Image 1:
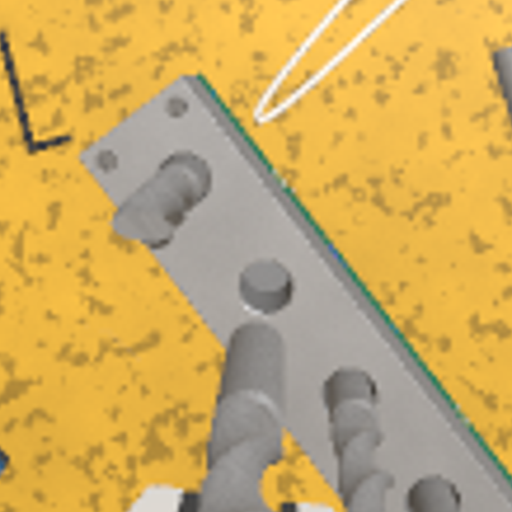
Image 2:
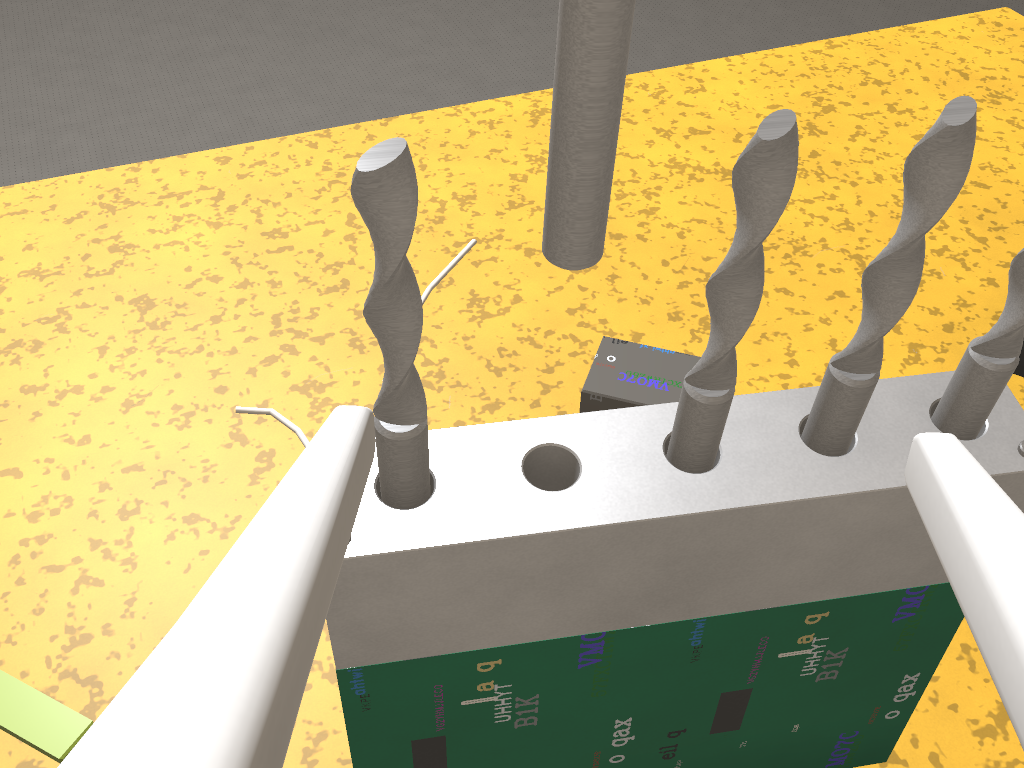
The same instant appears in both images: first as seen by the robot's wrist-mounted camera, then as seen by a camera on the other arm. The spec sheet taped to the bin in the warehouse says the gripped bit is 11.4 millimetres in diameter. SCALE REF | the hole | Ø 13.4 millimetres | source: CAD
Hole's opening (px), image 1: (266, 287)
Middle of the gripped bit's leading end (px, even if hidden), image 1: (256, 348)
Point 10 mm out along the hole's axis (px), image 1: (265, 295)
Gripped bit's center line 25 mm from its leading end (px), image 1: (252, 380)
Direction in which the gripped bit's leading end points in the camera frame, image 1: [0.04, 0.00, 1.00]
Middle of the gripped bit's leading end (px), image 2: (572, 254)
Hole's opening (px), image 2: (551, 466)
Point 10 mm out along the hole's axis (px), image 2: (554, 440)
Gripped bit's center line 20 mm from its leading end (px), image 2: (580, 165)
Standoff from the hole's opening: 66.4 mm
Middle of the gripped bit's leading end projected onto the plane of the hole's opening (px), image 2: (550, 470)
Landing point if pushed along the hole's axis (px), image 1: (262, 288)
